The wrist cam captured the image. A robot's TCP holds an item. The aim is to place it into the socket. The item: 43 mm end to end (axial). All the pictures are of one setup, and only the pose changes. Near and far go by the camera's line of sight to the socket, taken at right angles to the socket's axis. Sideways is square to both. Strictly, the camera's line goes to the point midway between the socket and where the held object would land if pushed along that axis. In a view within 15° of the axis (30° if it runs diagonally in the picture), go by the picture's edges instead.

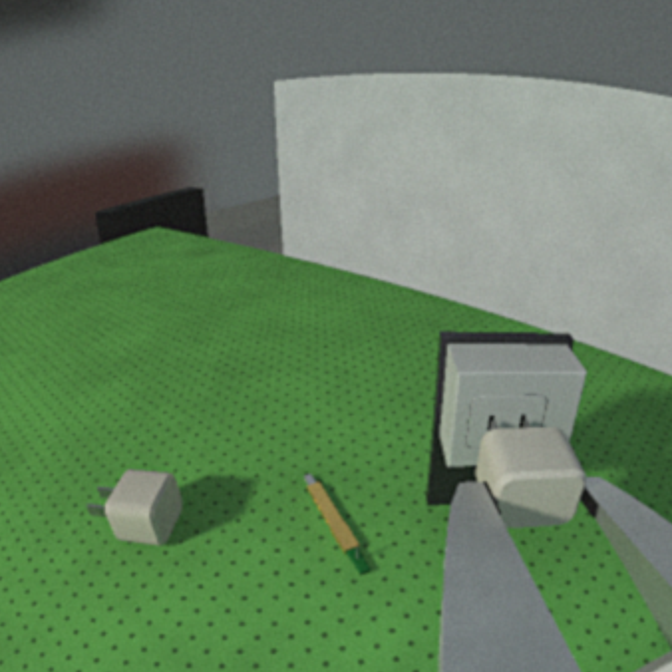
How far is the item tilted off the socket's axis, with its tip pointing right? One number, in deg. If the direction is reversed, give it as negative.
0

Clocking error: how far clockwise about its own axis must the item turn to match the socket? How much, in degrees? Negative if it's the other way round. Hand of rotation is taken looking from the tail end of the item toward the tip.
0
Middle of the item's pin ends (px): (508, 426)
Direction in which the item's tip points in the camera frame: [-0.01, -0.56, 0.83]
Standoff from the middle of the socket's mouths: 0.0025 m

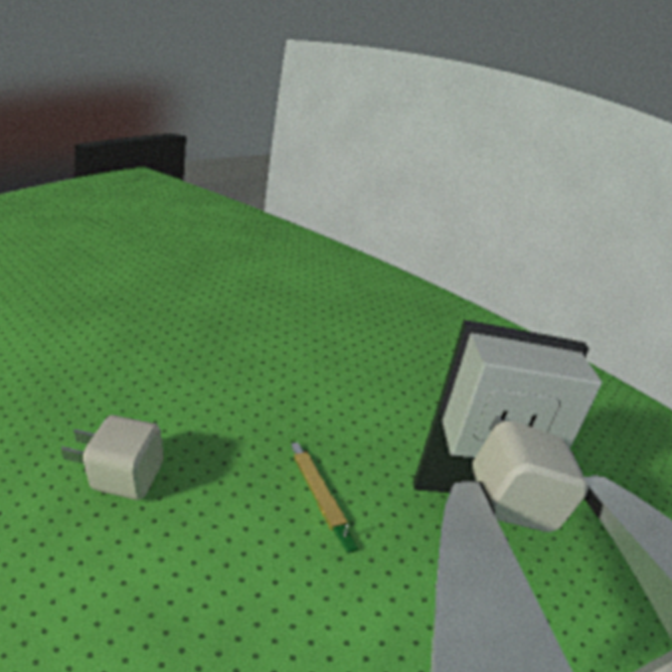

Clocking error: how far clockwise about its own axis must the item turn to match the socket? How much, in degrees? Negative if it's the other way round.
-11
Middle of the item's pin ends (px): (508, 426)
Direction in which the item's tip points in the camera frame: [-0.01, -0.56, 0.83]
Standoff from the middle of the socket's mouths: 0.0037 m

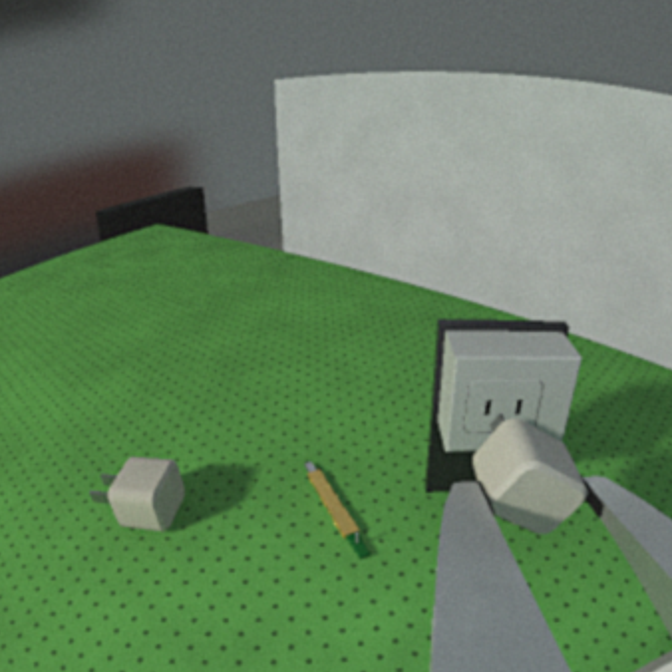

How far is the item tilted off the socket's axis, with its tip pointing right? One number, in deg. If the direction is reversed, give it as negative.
0

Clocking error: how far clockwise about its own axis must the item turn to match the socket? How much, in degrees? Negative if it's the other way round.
-31
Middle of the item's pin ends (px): (508, 426)
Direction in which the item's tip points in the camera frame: [-0.01, -0.56, 0.83]
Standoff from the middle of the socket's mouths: 0.0092 m

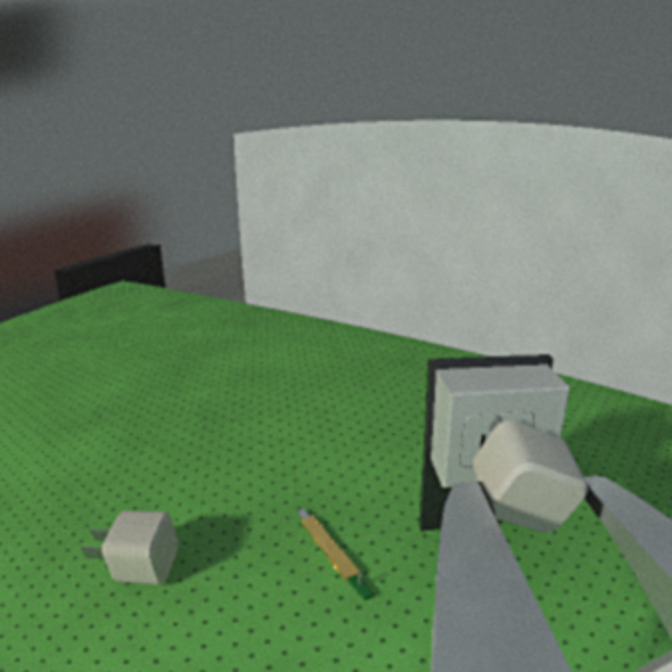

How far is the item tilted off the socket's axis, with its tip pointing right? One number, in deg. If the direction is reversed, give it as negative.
+8

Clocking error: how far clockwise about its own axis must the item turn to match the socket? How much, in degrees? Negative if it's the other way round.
-24
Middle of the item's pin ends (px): (508, 426)
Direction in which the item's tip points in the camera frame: [-0.01, -0.56, 0.83]
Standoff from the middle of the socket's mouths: 0.0083 m

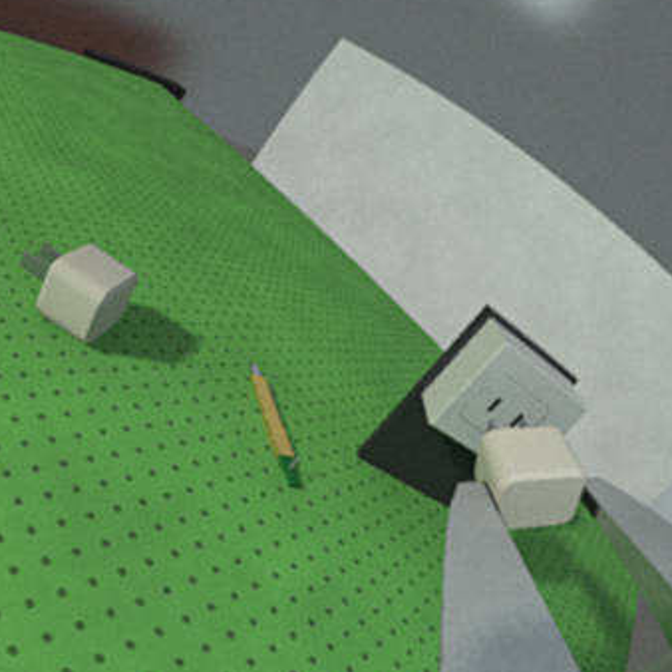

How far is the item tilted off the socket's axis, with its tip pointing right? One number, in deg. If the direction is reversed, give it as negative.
-1

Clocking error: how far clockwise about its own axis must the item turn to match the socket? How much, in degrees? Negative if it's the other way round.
+37
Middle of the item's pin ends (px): (505, 425)
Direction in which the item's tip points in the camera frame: [-0.05, -0.57, 0.82]
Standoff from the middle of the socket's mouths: 0.0070 m

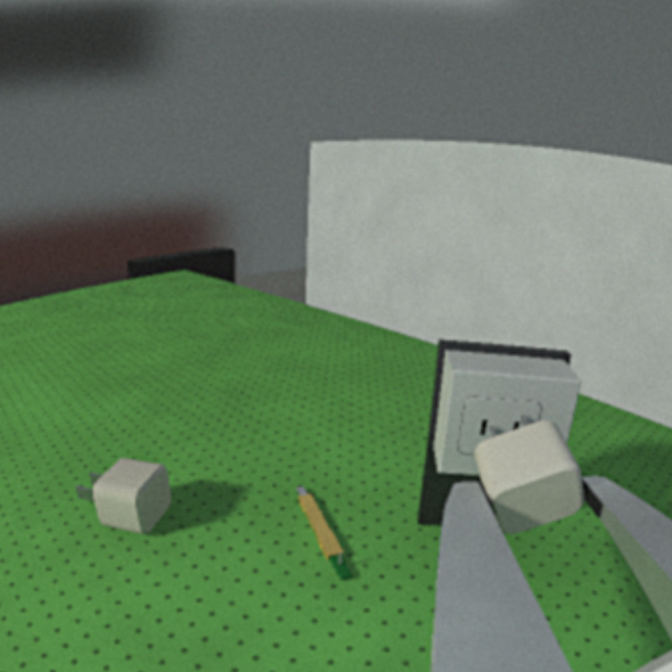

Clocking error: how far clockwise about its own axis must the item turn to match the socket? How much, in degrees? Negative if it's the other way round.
+25
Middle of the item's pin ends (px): (508, 426)
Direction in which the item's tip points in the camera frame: [-0.01, -0.56, 0.83]
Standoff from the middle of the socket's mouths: 0.0006 m

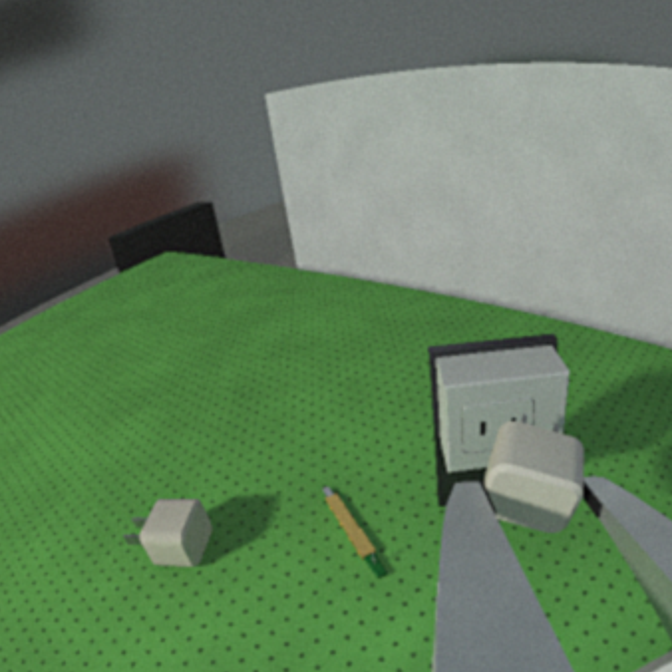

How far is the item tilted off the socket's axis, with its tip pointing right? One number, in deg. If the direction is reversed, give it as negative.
+19

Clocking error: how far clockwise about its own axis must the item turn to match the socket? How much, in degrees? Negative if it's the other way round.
-13
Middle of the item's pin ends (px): (538, 425)
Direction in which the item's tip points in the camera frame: [0.33, -0.57, 0.75]
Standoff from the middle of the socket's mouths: 0.0131 m

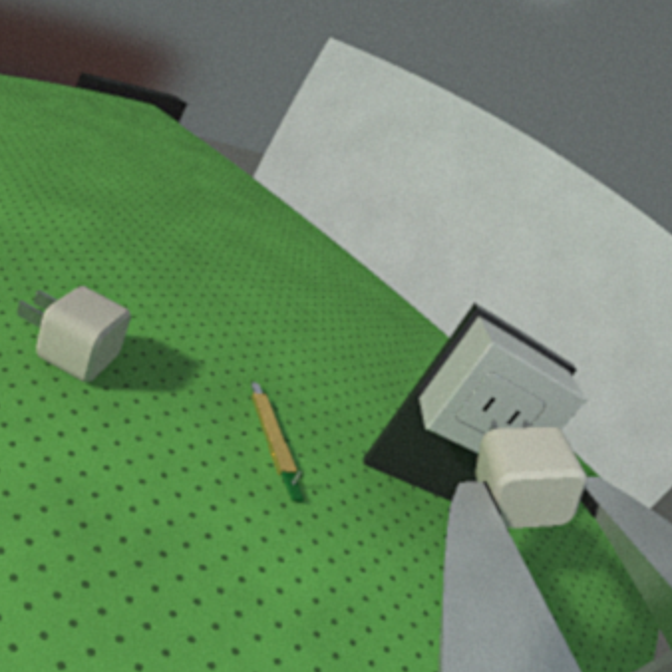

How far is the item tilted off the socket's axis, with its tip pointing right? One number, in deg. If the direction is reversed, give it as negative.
0

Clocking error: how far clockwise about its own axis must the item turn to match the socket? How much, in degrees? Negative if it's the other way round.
+30
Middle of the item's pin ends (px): (508, 426)
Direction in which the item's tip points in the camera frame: [-0.01, -0.56, 0.83]
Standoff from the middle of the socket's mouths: 0.0069 m
